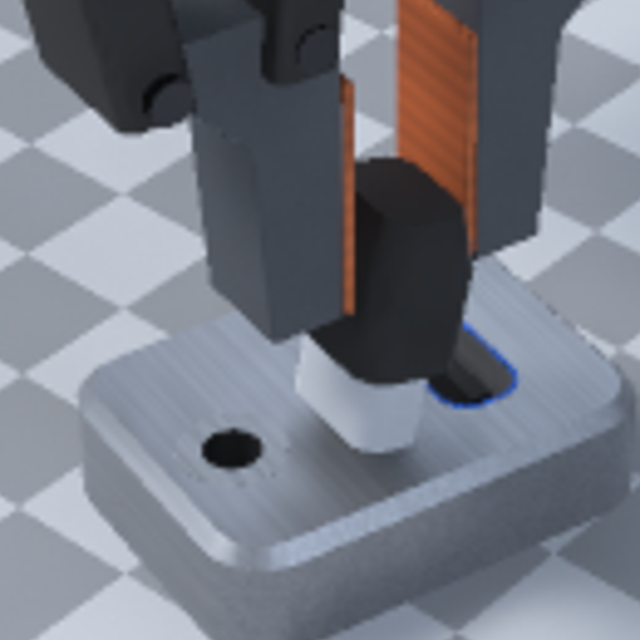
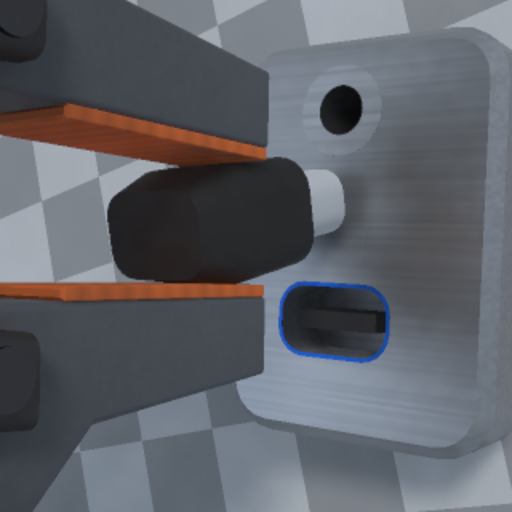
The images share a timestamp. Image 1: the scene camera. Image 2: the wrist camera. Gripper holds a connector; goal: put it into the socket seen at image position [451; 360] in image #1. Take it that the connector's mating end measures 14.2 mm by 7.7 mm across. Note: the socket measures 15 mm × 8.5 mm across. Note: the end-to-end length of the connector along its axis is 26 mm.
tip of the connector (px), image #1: [354, 412]
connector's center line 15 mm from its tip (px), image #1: [380, 285]
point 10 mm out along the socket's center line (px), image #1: [452, 283]
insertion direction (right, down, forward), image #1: [-0.02, 0.82, 0.58]
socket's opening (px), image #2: [331, 321]
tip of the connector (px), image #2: [295, 201]
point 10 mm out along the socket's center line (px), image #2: [287, 324]
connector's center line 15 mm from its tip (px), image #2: [220, 219]
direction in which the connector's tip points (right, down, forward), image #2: [0.56, -0.20, 0.81]
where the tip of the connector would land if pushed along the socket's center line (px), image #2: [307, 203]
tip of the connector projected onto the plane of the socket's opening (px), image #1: [354, 432]
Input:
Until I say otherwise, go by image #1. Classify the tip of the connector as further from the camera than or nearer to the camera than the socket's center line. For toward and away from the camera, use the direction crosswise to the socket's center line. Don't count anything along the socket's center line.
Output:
nearer
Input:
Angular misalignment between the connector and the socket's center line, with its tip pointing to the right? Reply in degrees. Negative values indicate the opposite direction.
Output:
-10.1
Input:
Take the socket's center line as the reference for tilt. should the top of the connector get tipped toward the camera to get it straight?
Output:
yes
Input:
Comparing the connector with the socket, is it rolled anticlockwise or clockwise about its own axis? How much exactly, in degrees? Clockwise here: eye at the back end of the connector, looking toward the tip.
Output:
1.6° anticlockwise
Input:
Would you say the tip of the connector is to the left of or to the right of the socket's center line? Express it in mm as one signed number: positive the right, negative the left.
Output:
-9.8
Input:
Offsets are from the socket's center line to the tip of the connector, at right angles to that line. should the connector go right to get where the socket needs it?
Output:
yes
